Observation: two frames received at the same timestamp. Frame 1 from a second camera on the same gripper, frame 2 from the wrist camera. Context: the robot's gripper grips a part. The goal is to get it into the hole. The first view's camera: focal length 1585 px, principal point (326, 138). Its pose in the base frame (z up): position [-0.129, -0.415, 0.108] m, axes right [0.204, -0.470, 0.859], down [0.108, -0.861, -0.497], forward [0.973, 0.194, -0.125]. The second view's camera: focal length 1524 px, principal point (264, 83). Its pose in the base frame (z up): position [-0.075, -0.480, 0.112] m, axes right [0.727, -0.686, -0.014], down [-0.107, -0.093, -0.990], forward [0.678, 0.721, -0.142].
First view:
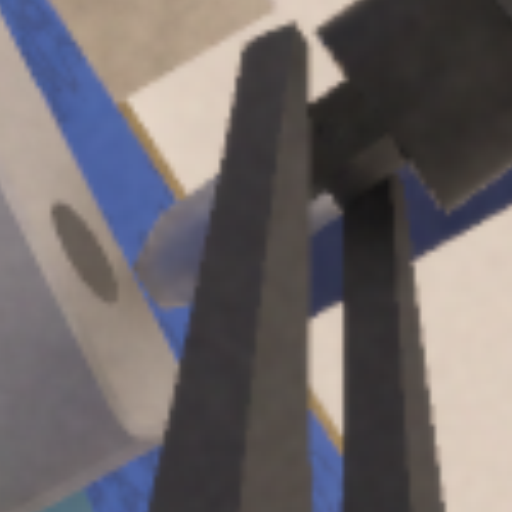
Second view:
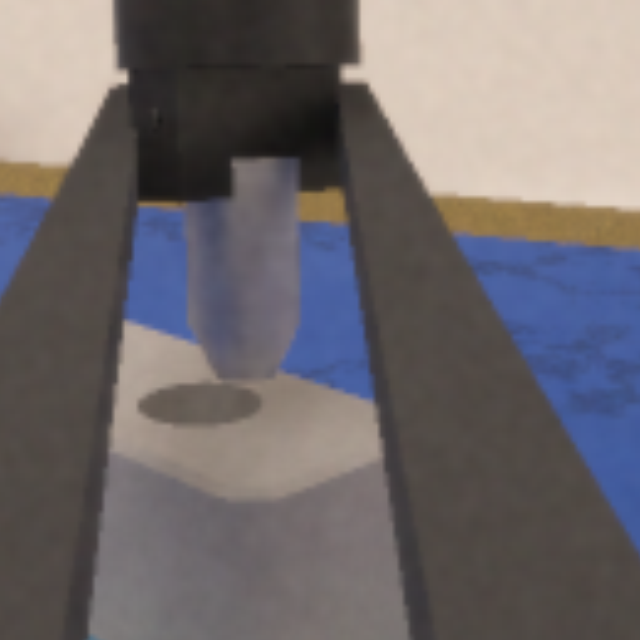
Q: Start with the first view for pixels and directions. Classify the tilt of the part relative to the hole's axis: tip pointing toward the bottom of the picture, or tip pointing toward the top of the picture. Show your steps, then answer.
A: Tip at (148, 287)
30 mm back along its center line: (424, 89)
If it were straight, that would be at (443, 118)
The difference has a component of 33.5 px toward the top of the picture
At about 11.48 px/mm, that's 33.5 / 11.48 = 2.9 mm
Its back end leans asin(2.9 / 30) = 6° that way, so its tip points toward the bottom of the picture
Final answer: Down

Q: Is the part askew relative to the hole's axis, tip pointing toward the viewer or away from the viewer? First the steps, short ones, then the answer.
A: If it were straight, the part would be seen about 75° from end-on
It's seen about 81° from end-on
Its back end leans 81 - 75 = 6° away from the viewer, so its tip points toward the viewer
Final answer: Toward
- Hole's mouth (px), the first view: (85, 253)
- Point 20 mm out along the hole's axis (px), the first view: (277, 141)
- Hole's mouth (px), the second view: (200, 403)
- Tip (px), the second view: (246, 376)
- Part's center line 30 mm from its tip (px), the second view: (236, 8)
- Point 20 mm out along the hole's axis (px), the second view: (195, 170)
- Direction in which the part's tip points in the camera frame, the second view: [0.03, 1.00, -0.01]
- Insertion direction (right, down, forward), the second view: [0.01, 0.99, 0.14]
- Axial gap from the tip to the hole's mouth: 3.6 mm
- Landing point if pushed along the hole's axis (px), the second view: (246, 419)
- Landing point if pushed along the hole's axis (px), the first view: (113, 307)

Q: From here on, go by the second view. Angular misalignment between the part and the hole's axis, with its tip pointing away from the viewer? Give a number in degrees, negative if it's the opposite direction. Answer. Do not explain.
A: -9

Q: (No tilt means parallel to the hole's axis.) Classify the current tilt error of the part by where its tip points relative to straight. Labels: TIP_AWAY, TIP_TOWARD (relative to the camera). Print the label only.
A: TIP_TOWARD

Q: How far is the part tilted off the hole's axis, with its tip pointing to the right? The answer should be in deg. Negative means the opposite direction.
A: 0
